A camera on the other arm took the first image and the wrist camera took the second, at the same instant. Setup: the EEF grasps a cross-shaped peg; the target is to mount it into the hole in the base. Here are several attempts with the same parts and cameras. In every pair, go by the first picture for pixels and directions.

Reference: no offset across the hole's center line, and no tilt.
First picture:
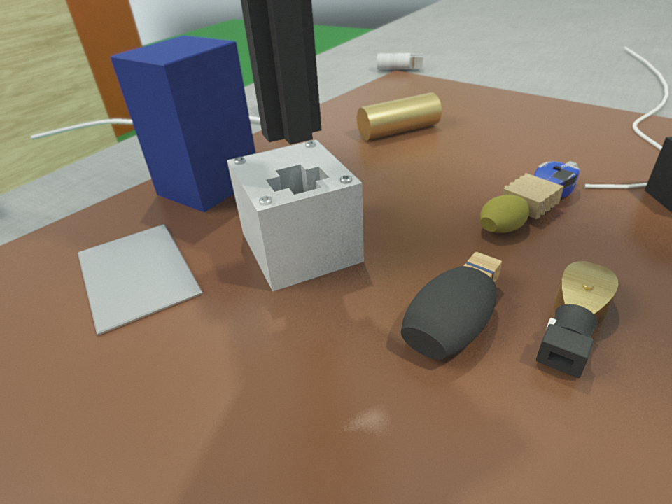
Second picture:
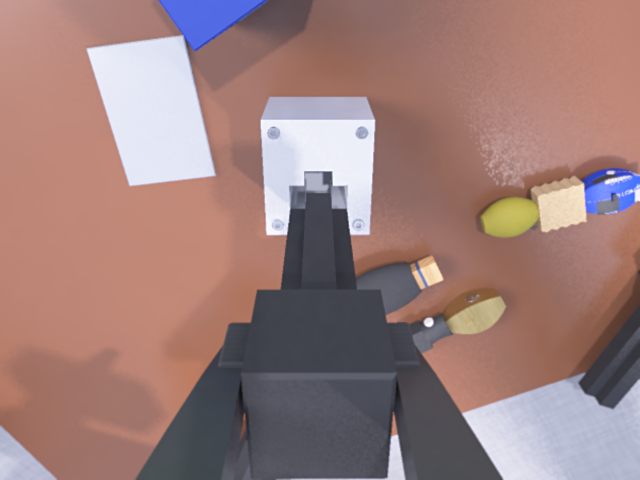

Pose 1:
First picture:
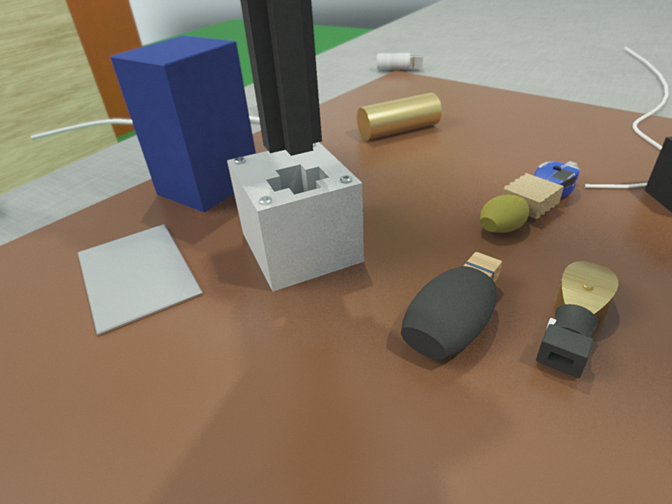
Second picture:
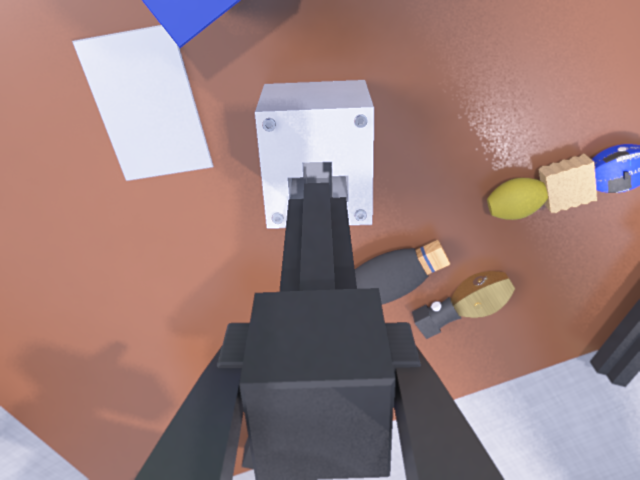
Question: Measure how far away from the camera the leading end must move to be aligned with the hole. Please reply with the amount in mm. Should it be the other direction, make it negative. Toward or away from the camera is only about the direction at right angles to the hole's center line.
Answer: 0.5
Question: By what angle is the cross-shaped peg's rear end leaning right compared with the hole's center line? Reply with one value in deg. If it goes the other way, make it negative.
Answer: 0.1
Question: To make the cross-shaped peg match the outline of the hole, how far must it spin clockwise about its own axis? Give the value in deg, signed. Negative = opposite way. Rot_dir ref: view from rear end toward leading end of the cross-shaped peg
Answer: 0.0
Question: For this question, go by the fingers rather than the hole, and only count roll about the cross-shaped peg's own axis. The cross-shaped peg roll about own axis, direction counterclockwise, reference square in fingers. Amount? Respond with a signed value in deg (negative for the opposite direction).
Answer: 2.2
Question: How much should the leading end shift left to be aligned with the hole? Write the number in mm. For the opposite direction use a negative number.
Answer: -0.2
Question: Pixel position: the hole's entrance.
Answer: [297, 178]
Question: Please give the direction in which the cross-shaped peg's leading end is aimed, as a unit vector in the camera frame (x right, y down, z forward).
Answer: [0.05, 0.80, 0.60]
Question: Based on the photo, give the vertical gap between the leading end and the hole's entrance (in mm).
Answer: 18.1 mm

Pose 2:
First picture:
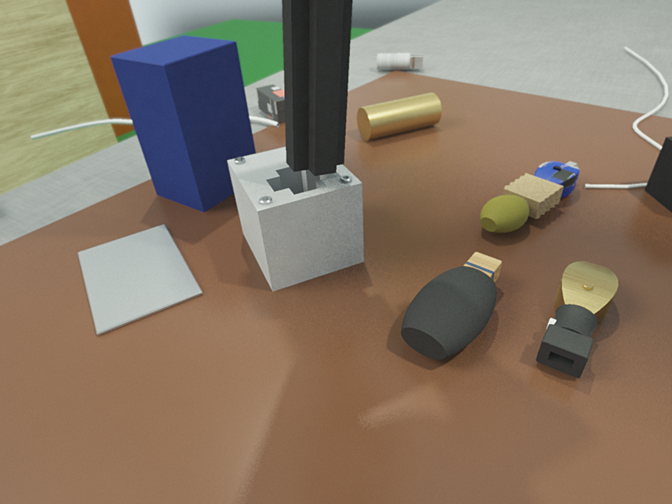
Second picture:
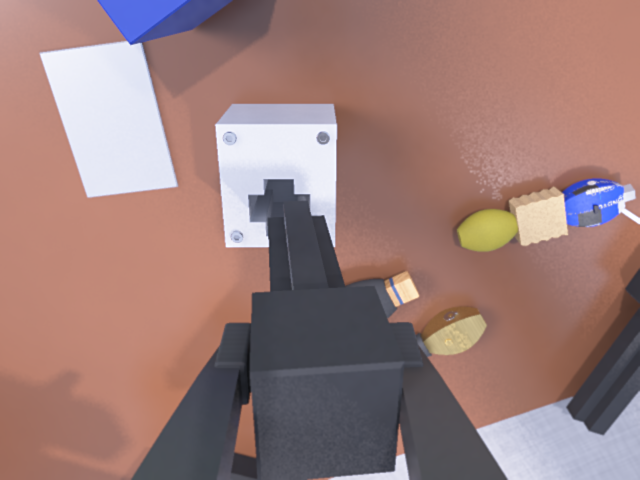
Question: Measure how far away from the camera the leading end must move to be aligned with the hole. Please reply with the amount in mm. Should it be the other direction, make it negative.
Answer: 2.9
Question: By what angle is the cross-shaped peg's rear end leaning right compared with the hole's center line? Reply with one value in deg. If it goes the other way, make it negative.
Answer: 5.6
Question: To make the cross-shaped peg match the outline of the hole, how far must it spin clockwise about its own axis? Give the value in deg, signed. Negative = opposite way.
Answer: 0.0
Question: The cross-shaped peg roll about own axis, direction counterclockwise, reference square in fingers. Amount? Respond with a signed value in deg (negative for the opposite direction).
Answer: 0.0
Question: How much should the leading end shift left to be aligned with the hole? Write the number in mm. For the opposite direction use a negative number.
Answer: 8.9
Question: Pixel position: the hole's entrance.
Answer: [297, 178]
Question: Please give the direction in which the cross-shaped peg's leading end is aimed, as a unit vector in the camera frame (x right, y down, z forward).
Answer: [-0.04, 0.82, 0.57]
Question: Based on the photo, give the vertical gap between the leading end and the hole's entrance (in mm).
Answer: 8.3 mm

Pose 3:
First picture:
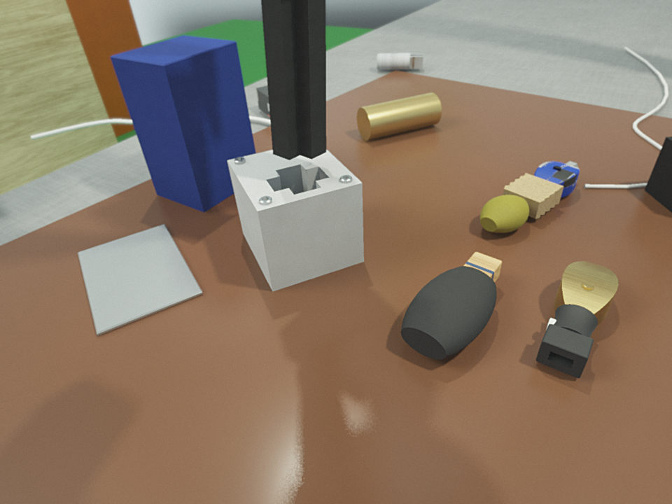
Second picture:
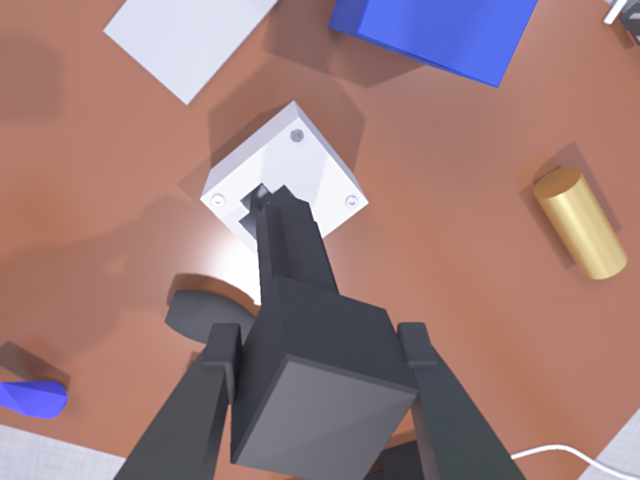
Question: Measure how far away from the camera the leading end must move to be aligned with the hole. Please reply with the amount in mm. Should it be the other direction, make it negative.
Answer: -6.4
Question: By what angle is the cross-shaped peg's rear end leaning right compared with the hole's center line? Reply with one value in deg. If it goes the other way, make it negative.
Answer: 3.9
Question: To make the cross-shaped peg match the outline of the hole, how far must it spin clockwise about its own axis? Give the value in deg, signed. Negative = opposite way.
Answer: 27.5
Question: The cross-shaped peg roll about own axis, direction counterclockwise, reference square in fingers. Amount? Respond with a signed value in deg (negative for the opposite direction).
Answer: -24.6
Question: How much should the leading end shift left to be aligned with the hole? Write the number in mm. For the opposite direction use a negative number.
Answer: 2.4
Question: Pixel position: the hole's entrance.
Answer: [297, 178]
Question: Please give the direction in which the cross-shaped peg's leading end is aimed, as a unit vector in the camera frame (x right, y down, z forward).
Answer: [-0.01, 0.81, 0.58]
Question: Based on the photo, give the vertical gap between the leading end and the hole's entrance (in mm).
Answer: 11.9 mm
